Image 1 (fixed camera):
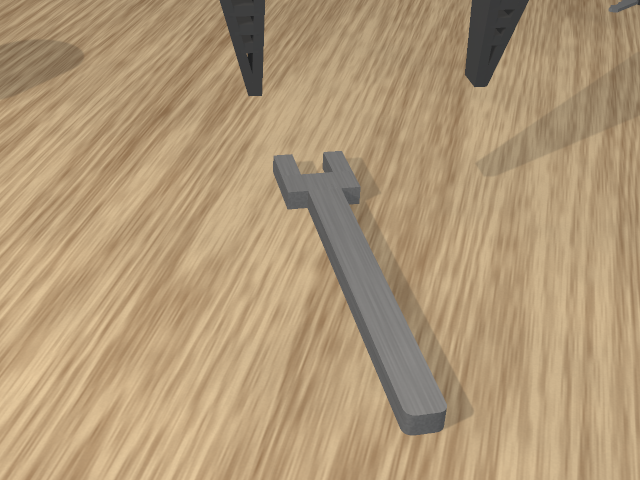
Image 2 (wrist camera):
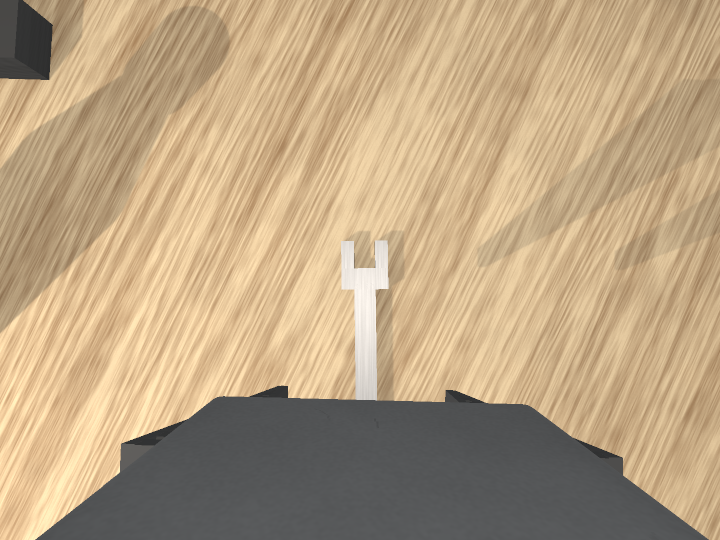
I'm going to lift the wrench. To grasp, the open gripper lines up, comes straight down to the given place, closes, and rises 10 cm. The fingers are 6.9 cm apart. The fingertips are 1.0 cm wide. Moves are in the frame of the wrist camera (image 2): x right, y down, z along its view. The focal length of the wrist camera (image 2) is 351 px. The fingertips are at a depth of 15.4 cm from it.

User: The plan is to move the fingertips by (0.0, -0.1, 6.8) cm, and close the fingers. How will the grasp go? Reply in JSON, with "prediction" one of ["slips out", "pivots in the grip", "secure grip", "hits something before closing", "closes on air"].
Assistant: {"prediction": "secure grip"}
